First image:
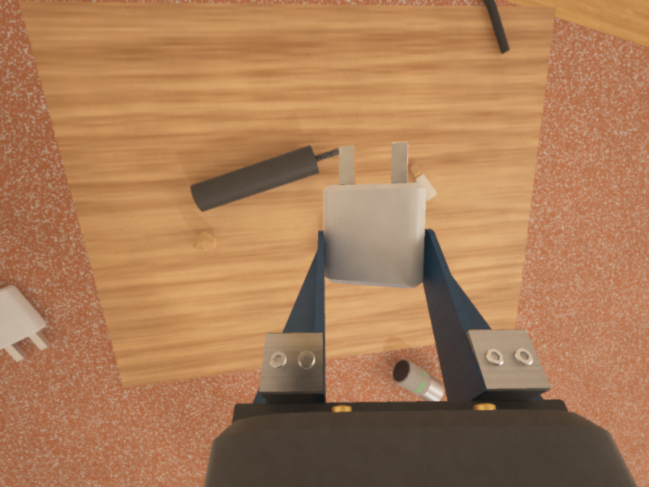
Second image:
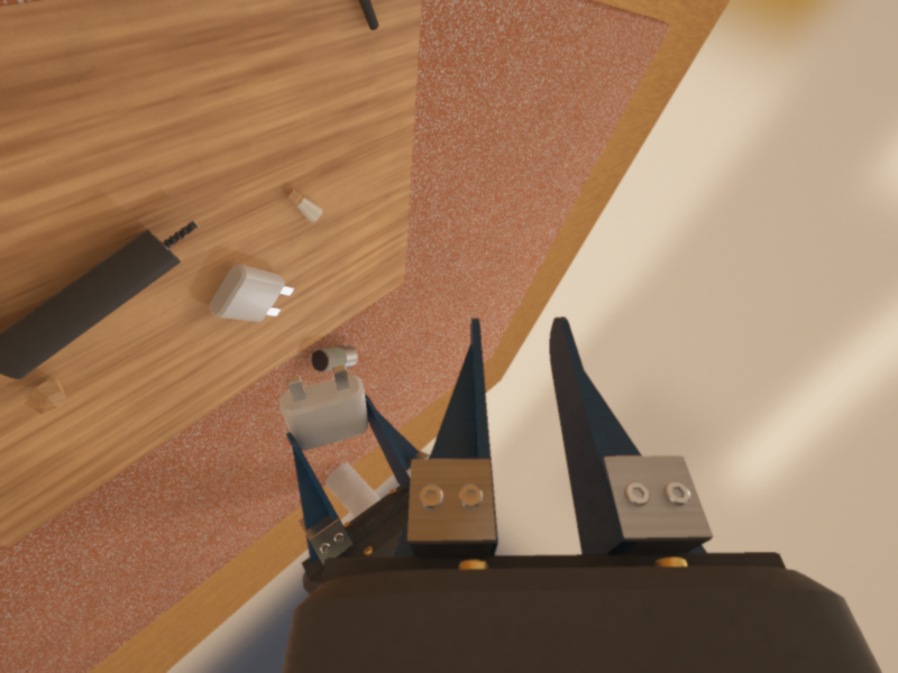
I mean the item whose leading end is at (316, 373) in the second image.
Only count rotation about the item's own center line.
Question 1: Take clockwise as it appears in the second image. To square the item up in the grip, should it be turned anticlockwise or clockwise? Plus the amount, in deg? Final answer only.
Anticlockwise, 18 deg
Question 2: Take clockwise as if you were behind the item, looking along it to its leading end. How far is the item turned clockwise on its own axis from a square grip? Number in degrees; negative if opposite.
-18
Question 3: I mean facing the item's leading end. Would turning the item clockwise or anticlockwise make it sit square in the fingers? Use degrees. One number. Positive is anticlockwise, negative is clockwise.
18
